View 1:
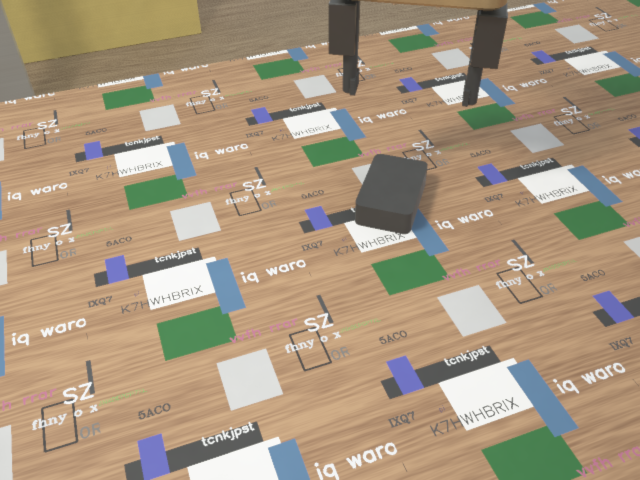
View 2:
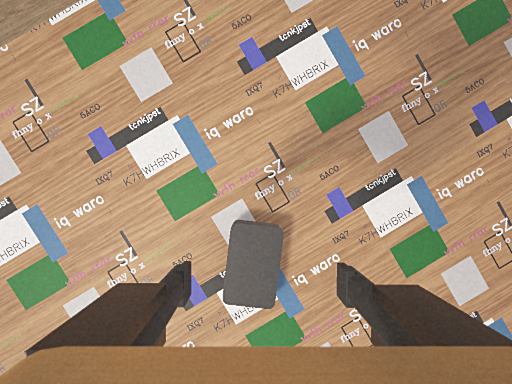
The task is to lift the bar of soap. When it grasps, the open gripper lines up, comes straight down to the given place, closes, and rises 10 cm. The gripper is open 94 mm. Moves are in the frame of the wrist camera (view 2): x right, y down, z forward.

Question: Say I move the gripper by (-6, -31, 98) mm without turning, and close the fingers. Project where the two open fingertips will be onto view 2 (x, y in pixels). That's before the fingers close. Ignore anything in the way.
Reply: (211, 214) and (299, 215)

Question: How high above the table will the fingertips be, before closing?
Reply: 9 mm

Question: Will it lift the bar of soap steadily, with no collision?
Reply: No

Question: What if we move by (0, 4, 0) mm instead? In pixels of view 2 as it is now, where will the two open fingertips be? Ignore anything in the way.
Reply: (191, 283) and (336, 284)

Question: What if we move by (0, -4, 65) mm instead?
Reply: (211, 247) and (311, 248)

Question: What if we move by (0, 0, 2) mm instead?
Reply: (192, 276) and (335, 277)

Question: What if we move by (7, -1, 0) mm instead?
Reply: (203, 275) and (347, 276)
